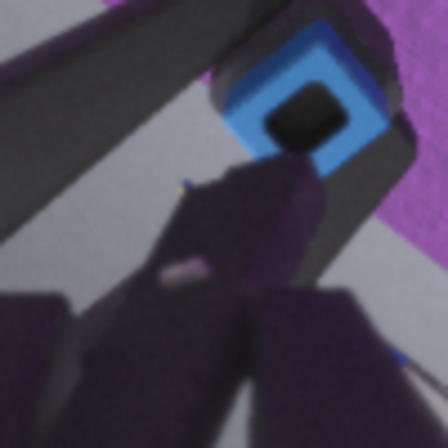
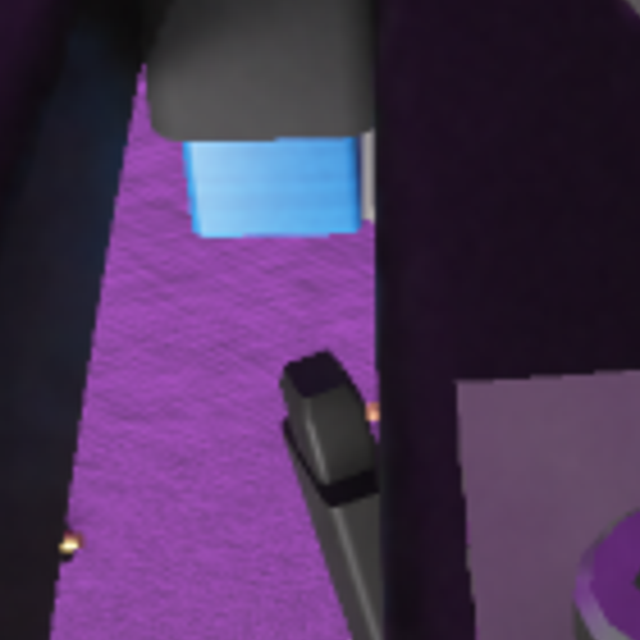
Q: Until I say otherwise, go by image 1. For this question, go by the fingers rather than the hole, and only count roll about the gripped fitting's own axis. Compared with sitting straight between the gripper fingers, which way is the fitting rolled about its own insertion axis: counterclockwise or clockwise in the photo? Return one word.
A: counterclockwise
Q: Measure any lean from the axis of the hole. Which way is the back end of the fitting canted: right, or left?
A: It's canted left.
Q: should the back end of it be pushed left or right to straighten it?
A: right
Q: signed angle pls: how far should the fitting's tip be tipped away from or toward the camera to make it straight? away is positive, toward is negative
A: -4.6°
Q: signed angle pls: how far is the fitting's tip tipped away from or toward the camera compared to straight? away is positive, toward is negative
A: +4.6°
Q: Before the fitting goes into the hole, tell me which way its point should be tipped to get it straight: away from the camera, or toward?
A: Toward
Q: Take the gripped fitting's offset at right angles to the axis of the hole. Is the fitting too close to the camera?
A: No.
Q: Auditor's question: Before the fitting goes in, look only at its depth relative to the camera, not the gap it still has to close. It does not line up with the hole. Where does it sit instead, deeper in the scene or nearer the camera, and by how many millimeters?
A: Deeper in the scene, 1 mm
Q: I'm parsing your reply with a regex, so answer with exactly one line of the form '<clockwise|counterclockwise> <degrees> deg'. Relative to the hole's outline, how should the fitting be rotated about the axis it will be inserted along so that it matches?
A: counterclockwise 19.9 deg
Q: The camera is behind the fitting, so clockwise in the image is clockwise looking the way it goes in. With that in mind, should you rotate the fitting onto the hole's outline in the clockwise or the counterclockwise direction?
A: Rotate it in the counterclockwise direction.
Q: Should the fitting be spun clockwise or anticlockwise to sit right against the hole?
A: anticlockwise
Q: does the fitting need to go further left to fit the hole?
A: no
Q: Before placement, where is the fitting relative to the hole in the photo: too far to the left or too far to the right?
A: It's too far to the left.
